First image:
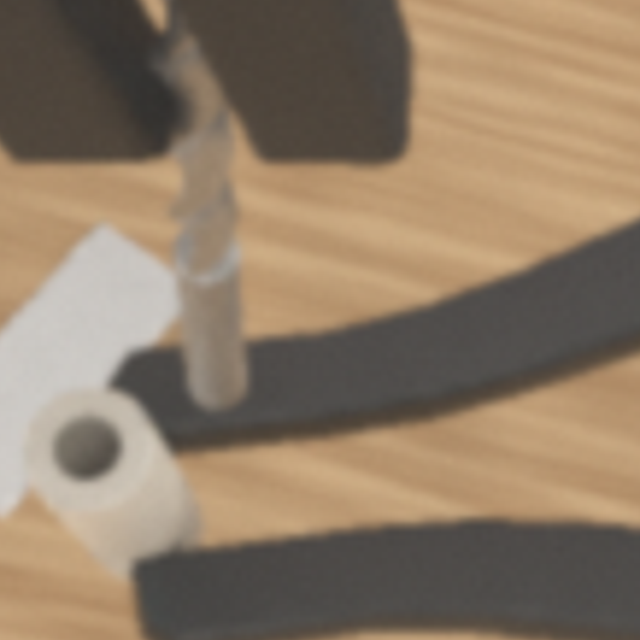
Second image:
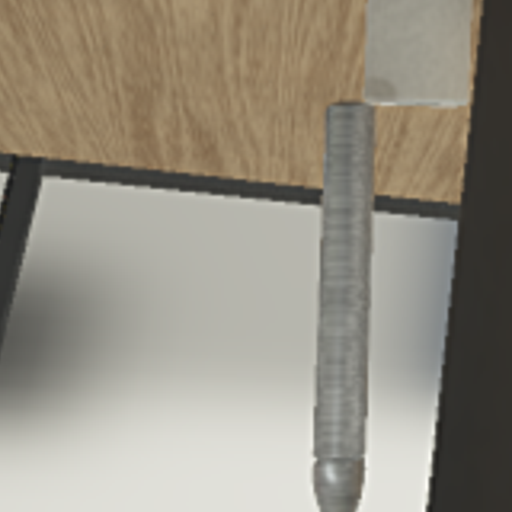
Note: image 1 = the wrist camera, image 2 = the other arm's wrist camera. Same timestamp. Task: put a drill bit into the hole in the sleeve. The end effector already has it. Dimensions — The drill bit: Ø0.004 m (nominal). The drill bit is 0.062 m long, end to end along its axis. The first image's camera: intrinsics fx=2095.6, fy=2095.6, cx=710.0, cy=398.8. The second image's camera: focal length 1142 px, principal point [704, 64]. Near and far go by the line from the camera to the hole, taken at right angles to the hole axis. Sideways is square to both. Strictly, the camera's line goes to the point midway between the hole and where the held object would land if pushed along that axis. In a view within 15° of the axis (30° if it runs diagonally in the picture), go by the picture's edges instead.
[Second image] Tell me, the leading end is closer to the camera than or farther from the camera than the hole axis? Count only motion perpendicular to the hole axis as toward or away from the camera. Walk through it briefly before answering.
The second image: leading end at [351, 103], hole at [416, 104]
The first image: leading end at [218, 384], hole at [87, 448]
Let g be the gap along the axis, d the offset away from the second image's camera, and s the offset to the right in the second image
s ≈ -5.4 mm
In the second image it looks 0.1 mm out along the axis: 1.0 g + 0.03 d = 0.1
In the first image it looks 10.1 mm across the axis (right is positive): -0.74 d - 0.67 s = 10.1
Solving: g = 0.4 mm, d = -8.8 mm
So: Closer

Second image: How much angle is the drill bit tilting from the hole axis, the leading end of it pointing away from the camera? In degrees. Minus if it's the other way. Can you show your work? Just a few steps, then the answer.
If it were straight, the drill bit would be seen about 88° from end-on
It's seen about 81° from end-on
Its back end leans 88 - 81 = 7° closer to the camera, so its leading end points farther from the camera
So: 7
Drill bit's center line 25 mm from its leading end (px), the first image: [207, 267]
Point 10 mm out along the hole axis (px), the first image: [56, 406]
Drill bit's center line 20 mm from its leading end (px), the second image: [342, 353]
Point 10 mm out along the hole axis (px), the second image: [412, 215]
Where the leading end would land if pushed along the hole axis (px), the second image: [351, 99]
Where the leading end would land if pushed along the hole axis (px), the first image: [218, 385]
